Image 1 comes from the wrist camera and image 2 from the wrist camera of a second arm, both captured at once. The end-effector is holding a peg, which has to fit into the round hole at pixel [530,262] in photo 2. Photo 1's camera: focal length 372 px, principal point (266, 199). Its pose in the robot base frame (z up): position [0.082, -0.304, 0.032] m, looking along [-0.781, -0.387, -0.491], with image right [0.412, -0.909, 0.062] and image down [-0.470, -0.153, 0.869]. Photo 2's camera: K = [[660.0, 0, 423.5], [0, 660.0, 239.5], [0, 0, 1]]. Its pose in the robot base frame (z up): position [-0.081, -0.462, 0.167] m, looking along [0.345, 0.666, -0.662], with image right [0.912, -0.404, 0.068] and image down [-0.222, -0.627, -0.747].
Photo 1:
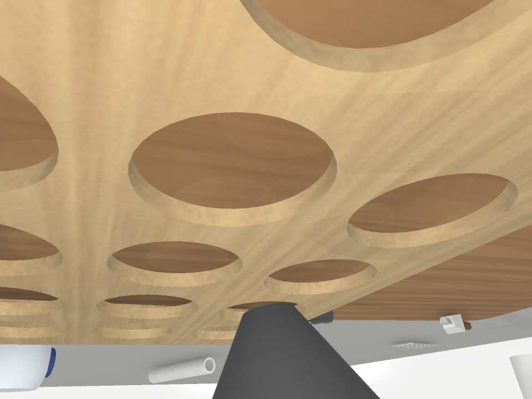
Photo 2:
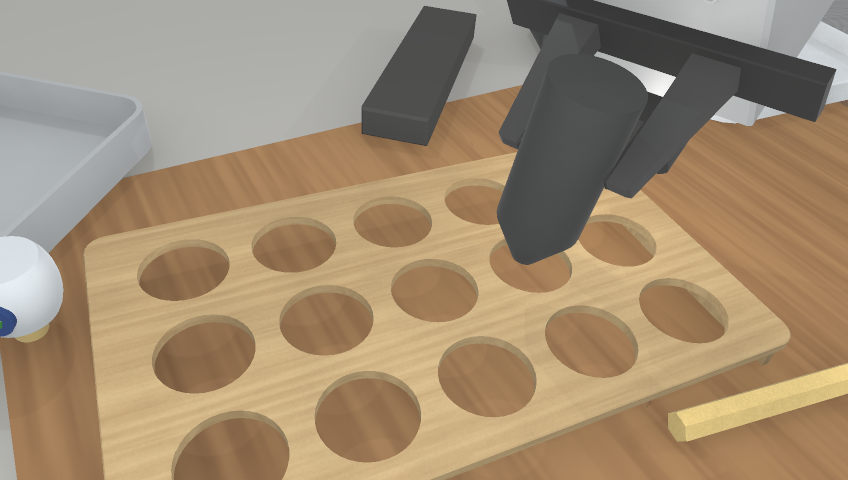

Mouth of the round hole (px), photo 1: (235, 182)
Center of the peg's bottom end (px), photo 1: (267, 311)
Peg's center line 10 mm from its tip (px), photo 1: (281, 377)
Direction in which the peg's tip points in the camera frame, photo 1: [-0.20, -0.85, 0.50]
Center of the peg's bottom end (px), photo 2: (523, 255)
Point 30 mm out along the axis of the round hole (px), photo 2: (546, 198)
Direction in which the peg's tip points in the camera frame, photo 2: [-0.18, 0.68, 0.71]
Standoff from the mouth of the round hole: 16.0 mm
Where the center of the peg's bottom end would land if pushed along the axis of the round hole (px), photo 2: (516, 288)
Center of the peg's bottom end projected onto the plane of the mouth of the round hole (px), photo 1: (262, 223)

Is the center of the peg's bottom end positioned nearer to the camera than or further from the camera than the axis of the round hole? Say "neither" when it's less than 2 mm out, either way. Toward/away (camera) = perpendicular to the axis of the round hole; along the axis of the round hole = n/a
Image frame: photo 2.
Nearer

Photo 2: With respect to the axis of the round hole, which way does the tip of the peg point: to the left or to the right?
Left

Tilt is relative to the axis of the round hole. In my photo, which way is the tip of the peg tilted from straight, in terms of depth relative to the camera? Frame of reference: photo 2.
Away from the camera

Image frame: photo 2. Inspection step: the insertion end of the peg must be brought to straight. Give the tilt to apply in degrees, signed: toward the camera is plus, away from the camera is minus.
3°

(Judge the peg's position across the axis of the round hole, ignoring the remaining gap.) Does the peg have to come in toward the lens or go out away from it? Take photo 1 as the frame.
in

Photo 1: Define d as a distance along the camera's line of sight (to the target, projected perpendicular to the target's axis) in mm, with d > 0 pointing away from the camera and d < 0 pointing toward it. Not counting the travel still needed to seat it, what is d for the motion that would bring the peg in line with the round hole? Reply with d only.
-14.7

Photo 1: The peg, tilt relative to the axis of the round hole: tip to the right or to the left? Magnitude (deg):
Left, 8 deg

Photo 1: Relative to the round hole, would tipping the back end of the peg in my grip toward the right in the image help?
No
